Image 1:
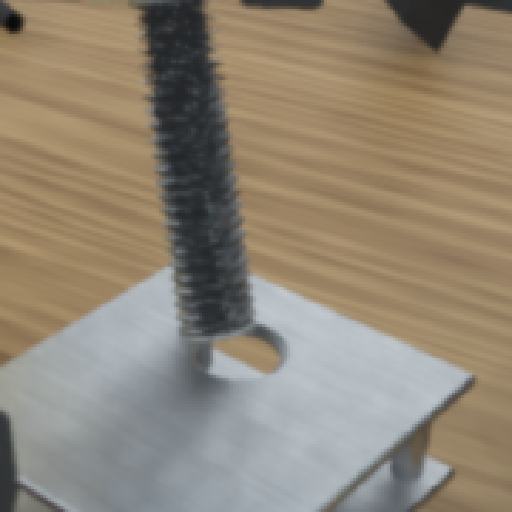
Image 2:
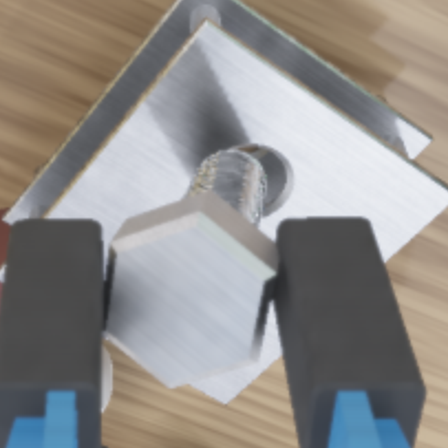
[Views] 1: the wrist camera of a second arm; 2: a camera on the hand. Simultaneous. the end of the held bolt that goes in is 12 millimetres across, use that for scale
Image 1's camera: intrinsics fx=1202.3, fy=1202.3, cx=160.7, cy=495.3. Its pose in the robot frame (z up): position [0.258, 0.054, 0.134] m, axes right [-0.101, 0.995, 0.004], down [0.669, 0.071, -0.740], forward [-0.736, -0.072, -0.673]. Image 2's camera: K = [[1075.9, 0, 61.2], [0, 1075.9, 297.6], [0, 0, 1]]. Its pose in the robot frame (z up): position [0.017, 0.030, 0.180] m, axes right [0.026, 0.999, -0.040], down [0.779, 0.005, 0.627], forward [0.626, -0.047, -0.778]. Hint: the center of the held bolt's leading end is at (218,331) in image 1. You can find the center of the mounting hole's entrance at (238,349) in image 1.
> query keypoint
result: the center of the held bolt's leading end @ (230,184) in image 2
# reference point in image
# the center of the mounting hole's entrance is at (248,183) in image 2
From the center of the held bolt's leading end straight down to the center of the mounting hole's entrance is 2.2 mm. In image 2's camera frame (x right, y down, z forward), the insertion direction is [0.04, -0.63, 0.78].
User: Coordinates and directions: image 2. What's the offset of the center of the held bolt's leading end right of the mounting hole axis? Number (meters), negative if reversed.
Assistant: -0.0028
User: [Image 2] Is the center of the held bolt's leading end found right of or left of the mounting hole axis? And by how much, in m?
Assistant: 0.0028 m left
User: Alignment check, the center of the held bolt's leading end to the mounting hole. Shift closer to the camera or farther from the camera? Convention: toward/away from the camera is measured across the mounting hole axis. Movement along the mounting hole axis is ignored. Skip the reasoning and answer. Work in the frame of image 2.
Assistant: Farther
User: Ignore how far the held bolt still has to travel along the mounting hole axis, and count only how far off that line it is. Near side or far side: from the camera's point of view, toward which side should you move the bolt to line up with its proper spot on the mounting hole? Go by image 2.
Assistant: Far side
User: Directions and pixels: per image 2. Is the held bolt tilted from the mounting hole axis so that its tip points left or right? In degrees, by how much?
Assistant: 7° right
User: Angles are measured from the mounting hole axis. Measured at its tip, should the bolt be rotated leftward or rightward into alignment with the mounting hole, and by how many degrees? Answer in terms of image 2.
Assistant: Leftward, 7°
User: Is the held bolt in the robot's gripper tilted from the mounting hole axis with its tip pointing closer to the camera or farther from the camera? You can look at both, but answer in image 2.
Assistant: Farther
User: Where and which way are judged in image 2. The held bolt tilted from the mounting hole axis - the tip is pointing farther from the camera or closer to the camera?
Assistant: Farther
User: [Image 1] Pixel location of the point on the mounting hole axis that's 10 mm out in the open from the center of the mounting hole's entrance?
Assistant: (241,291)
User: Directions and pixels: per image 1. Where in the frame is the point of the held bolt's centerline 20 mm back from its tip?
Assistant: (198,193)
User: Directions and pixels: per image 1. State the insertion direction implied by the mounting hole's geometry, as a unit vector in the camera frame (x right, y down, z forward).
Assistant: [0.00, 0.74, 0.67]
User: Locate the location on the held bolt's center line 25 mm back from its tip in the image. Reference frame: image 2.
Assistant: (214,227)
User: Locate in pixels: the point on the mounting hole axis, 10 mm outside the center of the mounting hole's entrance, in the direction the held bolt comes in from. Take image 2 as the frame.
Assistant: (254,218)
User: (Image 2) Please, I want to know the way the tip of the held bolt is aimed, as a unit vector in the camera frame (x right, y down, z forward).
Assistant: [0.24, -0.33, 0.91]
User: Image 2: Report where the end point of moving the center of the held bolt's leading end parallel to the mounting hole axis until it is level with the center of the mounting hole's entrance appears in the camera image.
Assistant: (229,177)
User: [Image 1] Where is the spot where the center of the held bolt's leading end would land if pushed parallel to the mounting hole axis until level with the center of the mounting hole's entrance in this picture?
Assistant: (217,343)
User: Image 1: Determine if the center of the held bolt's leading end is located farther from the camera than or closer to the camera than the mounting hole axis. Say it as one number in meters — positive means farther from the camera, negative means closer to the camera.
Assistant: 0.0012
